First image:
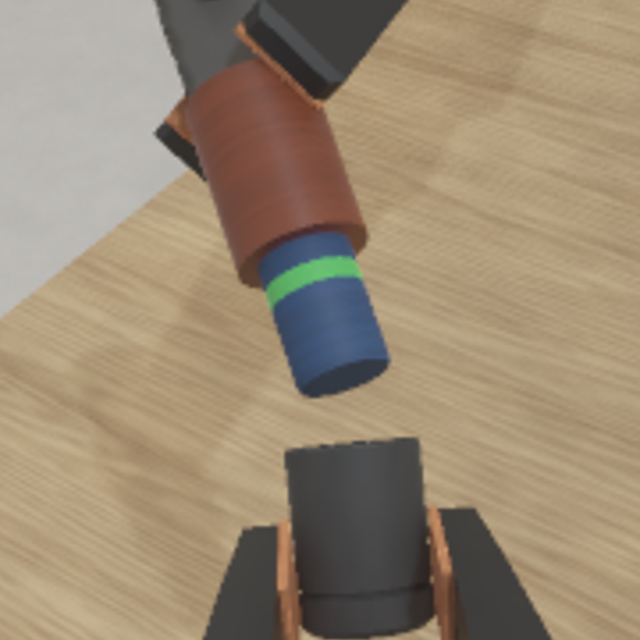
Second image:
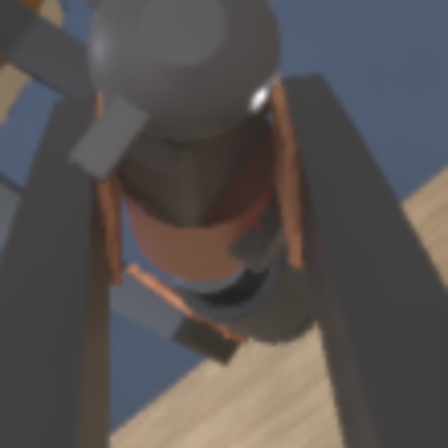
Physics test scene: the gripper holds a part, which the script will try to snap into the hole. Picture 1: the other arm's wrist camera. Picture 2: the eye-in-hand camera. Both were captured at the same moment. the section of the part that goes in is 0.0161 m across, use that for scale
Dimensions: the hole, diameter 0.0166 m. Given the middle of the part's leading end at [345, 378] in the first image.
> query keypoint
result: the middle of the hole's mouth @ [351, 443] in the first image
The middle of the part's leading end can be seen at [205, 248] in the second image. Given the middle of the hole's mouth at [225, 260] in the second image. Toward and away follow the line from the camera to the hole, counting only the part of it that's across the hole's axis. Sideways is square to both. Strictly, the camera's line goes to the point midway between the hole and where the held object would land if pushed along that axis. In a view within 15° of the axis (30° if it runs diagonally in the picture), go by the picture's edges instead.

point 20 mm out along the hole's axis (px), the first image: [339, 319]
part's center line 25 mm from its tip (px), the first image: [298, 240]
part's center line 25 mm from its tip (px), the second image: [200, 206]
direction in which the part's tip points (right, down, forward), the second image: [0.04, 0.38, 0.92]
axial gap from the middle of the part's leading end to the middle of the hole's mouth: 11 mm
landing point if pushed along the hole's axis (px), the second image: [225, 260]
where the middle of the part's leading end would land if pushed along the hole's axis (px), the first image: [351, 443]

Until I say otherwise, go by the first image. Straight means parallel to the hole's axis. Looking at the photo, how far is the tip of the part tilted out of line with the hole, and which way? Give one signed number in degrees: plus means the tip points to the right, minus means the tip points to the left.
13°

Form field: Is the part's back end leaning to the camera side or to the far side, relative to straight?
The back end leans 15° to the far side.

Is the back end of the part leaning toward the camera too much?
No

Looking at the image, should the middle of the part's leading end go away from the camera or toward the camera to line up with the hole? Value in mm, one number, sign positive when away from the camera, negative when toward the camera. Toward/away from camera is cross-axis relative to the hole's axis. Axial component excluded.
0

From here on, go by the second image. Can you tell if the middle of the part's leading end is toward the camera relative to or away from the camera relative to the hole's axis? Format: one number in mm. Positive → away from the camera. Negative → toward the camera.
0
